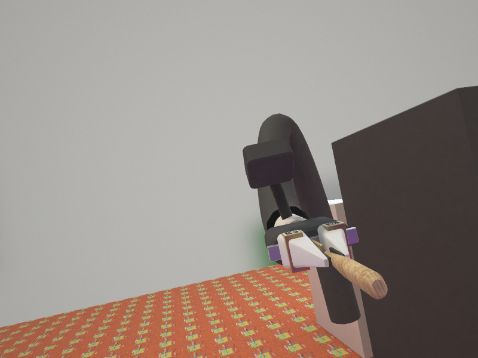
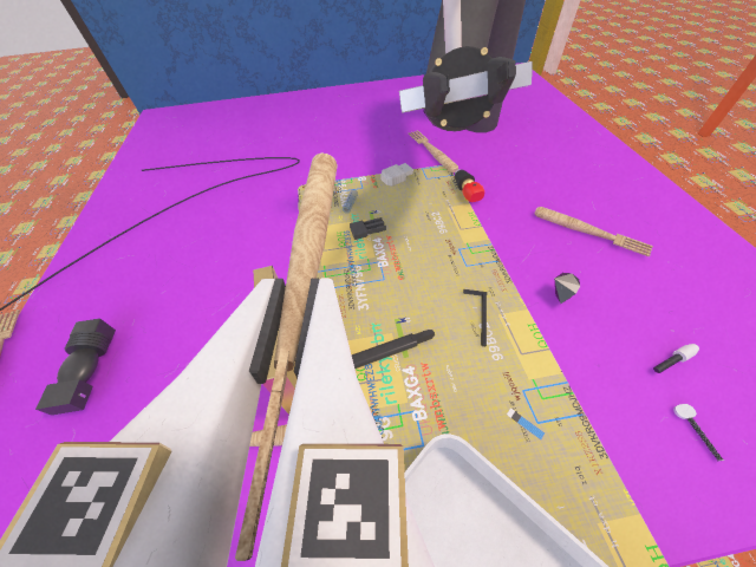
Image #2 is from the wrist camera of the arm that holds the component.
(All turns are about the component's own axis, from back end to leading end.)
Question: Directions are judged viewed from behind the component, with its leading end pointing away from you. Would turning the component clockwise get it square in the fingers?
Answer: no
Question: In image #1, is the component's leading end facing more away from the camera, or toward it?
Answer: toward
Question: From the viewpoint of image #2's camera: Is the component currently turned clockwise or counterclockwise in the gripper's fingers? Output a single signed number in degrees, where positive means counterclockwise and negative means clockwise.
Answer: -15
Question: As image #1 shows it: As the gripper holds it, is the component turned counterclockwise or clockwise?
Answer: counterclockwise
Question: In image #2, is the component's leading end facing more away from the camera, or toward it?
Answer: away
